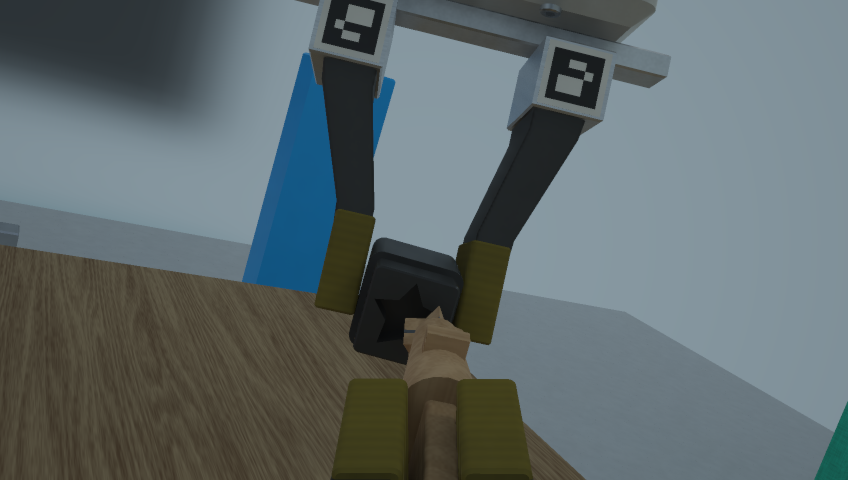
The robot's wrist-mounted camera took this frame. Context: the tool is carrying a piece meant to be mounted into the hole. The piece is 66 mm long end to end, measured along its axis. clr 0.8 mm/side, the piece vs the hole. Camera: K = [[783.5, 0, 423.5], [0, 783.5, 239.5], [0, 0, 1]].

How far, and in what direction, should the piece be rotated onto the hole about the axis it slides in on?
3 degrees clockwise

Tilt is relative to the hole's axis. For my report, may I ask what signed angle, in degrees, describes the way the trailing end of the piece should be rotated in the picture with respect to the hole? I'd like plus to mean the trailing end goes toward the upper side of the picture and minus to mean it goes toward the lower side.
+13°

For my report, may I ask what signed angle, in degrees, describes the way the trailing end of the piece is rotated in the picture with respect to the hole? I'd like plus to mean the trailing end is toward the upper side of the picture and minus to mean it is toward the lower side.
-13°

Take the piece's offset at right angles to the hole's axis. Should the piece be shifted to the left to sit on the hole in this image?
Yes

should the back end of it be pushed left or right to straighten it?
right

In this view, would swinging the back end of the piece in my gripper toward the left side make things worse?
Yes

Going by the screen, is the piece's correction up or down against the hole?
The correction is up on the screen.

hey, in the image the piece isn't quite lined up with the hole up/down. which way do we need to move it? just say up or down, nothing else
up

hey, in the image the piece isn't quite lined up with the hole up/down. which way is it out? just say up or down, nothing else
down
